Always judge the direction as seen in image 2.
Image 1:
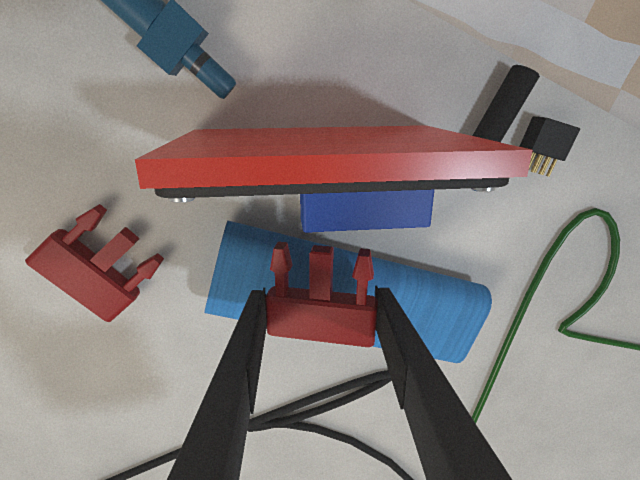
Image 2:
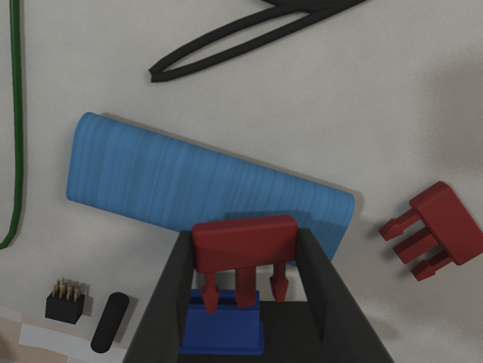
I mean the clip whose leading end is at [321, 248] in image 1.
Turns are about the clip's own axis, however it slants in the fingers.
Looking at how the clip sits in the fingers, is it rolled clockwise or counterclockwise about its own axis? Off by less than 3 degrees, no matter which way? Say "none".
Counterclockwise
